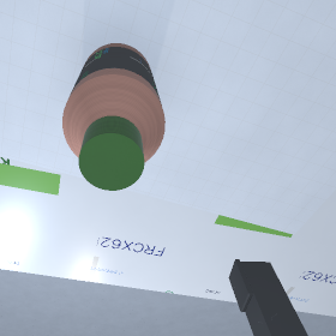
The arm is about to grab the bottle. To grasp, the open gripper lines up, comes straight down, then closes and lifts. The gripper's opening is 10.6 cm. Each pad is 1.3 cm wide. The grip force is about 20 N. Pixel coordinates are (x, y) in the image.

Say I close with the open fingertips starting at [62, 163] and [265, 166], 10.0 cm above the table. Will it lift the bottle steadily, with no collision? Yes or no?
No
